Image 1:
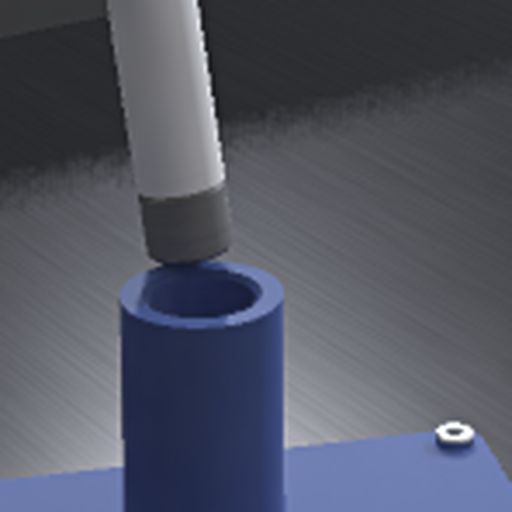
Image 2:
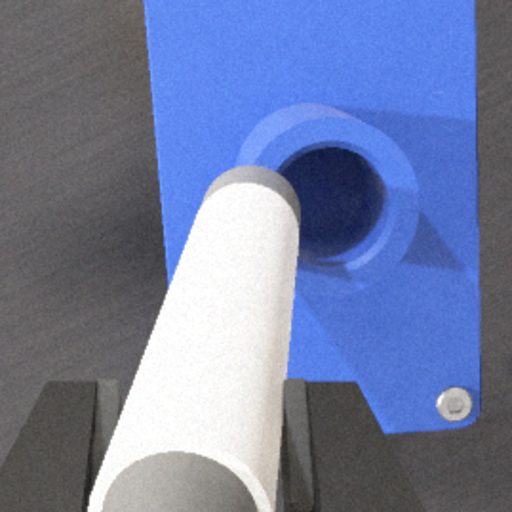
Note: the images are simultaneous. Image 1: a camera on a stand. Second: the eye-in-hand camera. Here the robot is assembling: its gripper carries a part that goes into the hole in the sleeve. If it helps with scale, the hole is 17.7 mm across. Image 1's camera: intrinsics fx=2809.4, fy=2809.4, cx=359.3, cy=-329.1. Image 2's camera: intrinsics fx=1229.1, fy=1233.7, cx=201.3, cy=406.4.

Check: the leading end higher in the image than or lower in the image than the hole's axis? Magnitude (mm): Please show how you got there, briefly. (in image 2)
Leading end at (251, 213), hole at (330, 208)
Gap along the axis ≈ 2.1 mm
Pushed straight in, it lands at (250, 211)
Its miss has a component of 2.6 px down in the image
Scale that way ≈ 6.8 px/mm
Offset = 2.6 / 6.8 = 0.4 mm
So: lower, 0.4 mm
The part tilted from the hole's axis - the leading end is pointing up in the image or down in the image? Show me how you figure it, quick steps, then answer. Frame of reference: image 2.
Leading end at (251, 213)
50 mm back along its center line: (223, 332)
If it were straight, that would be at (269, 274)
The difference has a component of 59.6 px down in the image
At about 9.09 px/mm, that's 59.6 / 9.09 = 6.6 mm
Its back end leans asin(6.6 / 50) = 8° that way, so its leading end points up in the image
So: up
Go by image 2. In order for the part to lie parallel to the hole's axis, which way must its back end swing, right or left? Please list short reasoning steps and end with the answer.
Leading end at (251, 213)
50 mm back along its center line: (223, 332)
If it were straight, that would be at (269, 274)
The difference has a component of 44.7 px left
At about 9.21 px/mm, that's 44.7 / 9.21 = 4.9 mm
Its back end leans asin(4.9 / 50) = 6° that way, so its leading end points right
So: right
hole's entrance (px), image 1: (201, 293)
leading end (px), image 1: (191, 252)
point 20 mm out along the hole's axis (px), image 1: (200, 176)
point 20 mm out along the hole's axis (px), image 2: (345, 227)
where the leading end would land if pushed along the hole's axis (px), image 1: (191, 264)
